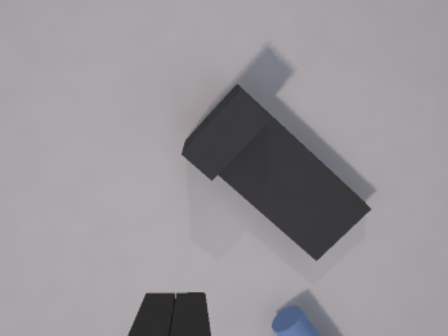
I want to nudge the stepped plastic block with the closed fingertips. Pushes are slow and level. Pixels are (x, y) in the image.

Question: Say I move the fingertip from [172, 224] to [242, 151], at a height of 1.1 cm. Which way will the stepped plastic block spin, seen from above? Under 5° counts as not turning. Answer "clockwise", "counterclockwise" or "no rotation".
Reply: clockwise
